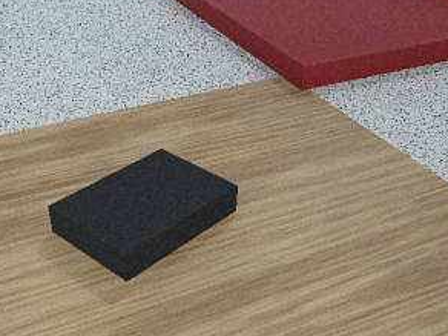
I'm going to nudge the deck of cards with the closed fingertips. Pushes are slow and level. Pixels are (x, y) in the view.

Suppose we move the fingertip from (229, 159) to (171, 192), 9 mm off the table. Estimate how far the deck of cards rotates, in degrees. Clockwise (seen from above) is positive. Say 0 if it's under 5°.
0
